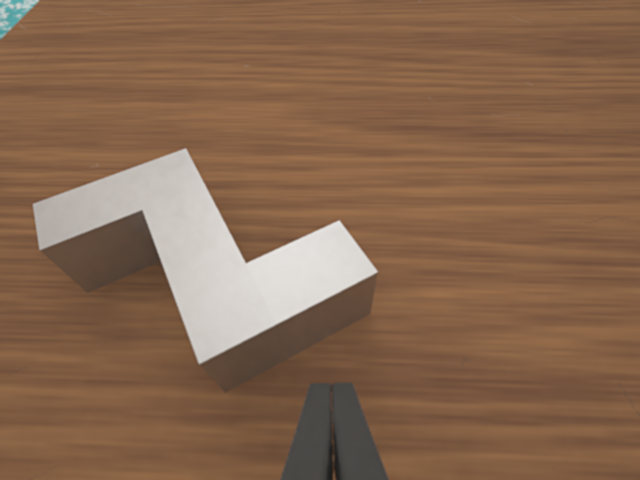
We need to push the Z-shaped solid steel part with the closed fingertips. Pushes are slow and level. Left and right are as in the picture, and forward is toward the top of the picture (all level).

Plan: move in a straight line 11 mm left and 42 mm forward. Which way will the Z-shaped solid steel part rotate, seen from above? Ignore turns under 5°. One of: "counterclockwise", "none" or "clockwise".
counterclockwise

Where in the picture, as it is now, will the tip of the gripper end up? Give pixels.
(300, 292)

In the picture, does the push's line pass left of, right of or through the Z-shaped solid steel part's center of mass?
Right of it
